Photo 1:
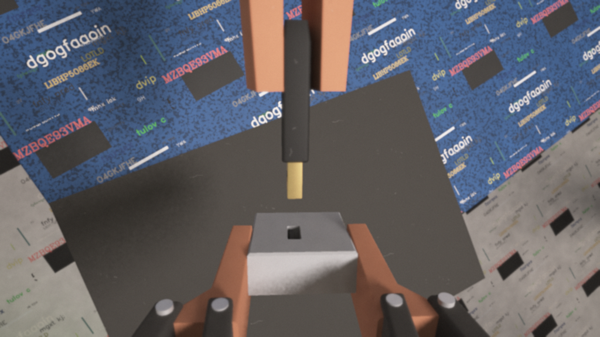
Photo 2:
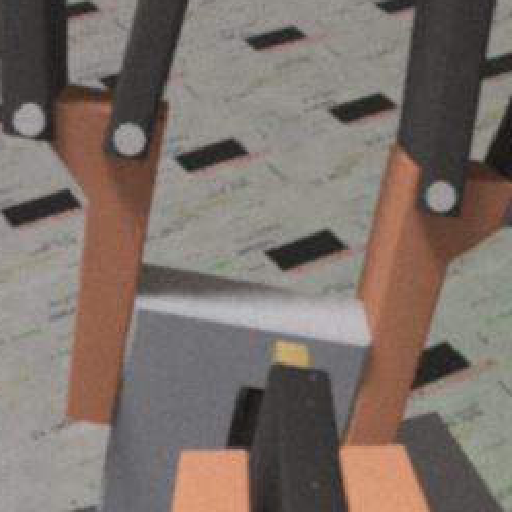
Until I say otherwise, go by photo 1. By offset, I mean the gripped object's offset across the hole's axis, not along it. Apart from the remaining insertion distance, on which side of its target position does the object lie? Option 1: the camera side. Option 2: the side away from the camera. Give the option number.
1

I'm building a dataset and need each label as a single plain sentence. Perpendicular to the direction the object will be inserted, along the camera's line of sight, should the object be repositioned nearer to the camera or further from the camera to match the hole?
It should be repositioned further from the camera.
